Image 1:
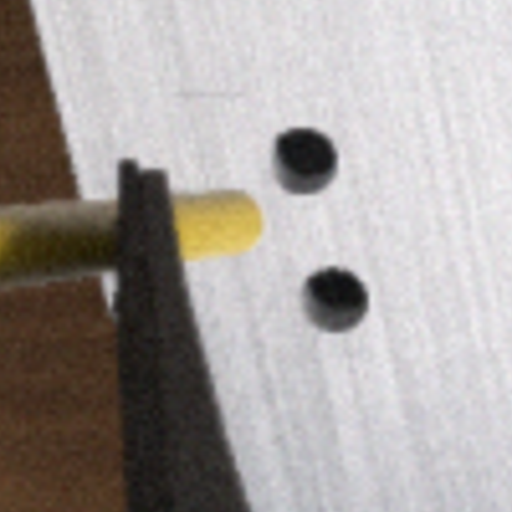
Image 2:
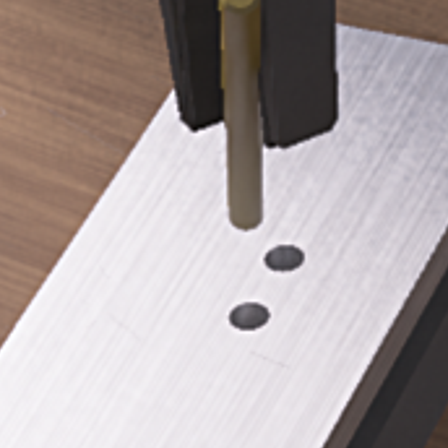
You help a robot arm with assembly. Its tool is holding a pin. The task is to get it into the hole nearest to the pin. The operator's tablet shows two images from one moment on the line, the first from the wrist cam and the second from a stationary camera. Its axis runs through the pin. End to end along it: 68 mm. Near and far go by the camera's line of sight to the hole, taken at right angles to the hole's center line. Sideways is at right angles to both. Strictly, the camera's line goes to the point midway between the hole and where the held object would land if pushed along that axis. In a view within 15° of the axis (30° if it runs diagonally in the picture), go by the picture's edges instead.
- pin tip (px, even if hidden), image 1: (236, 221)
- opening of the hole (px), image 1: (302, 161)
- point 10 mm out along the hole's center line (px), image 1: (291, 187)
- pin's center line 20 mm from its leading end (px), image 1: (133, 233)
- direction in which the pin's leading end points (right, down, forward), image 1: [0.51, -0.06, 0.86]
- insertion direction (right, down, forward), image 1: [0.23, -0.29, 0.93]
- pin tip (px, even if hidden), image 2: (245, 217)
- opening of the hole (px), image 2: (249, 316)
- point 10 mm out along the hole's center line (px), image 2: (241, 271)
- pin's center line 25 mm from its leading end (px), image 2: (243, 140)
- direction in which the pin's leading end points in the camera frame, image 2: [0.12, 0.62, 0.78]
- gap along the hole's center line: 23.6 mm
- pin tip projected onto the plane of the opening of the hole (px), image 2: (264, 325)
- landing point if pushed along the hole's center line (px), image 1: (268, 156)

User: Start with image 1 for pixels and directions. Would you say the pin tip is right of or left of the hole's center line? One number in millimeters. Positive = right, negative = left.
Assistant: -3.2

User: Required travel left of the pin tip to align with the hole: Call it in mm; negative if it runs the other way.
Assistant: -3.2

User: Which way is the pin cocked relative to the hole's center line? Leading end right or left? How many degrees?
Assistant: 20 deg right

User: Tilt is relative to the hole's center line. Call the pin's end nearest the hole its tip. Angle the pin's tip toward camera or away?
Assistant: toward

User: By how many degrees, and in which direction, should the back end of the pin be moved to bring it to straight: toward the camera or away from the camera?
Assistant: 5°, away from the camera
